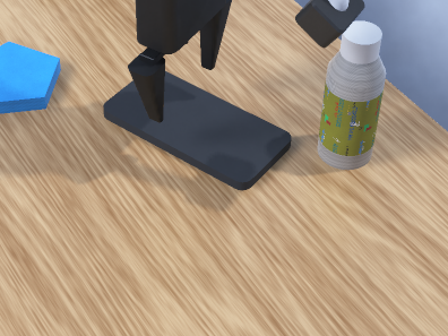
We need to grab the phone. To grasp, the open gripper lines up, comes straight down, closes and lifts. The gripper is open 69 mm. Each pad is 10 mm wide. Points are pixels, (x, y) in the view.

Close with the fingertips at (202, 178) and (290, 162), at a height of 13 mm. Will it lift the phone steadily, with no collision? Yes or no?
No
